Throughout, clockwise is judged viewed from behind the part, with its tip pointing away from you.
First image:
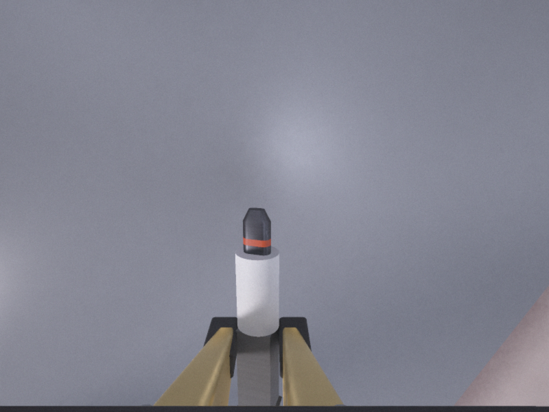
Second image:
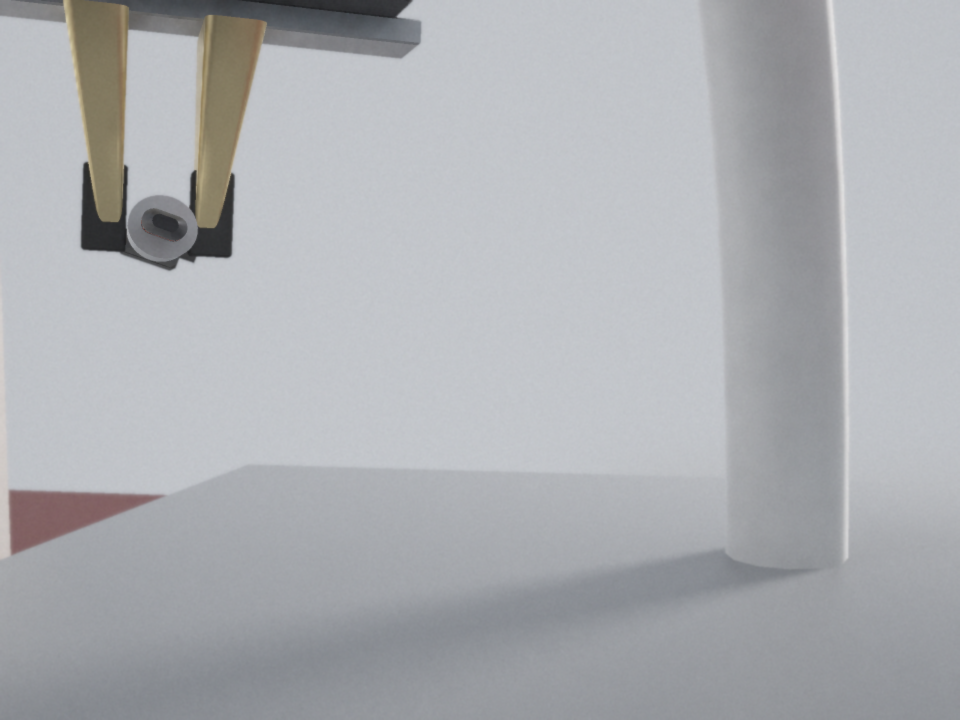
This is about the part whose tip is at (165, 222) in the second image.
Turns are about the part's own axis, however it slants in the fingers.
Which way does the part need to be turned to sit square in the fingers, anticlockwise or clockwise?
Clockwise

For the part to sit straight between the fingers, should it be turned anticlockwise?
No
